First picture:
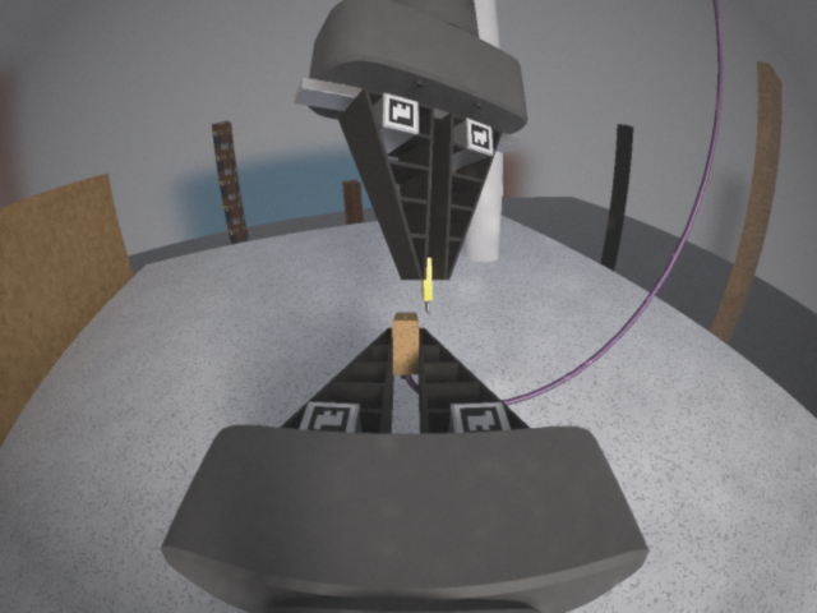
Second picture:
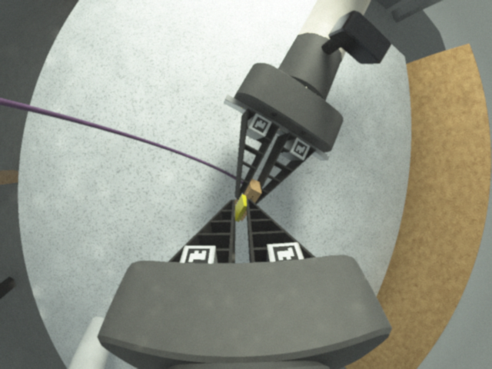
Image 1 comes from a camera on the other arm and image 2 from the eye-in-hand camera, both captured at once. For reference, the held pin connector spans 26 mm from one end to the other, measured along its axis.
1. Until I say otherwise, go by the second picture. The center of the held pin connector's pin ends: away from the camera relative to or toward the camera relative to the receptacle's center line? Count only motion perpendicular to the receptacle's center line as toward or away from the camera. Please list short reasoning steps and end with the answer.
The second picture: tip at (239, 199), receptacle at (249, 202)
The first picture: tip at (427, 312), receptacle at (405, 317)
Let g be the gap along the axis, d the offset away from the second picture's camera, and s the offset to the right in the second picture
s ≈ -9.1 mm
In the second picture it looks -3.5 mm out along the axis: 0.51 g + 0.86 d + 0.04 s = -3.5
In the first picture it looks 2.4 mm out along the axis: 0.99 g + 0.1 d - 0.06 s = 2.4
Solving: g = 2.4 mm, d = -5.1 mm
Answer: Toward
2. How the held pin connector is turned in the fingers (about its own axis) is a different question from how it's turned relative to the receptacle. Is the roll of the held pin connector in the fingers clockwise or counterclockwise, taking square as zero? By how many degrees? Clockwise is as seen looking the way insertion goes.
Clockwise, 28°
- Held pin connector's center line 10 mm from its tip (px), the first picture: (426, 291)
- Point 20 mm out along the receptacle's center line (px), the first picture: (405, 275)
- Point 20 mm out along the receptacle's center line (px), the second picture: (250, 214)
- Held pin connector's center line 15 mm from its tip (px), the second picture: (240, 207)
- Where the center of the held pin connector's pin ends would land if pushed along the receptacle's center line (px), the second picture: (239, 197)
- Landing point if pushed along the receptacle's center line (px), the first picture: (427, 317)
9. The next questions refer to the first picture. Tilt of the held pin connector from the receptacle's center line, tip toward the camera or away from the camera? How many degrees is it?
Away, 3°
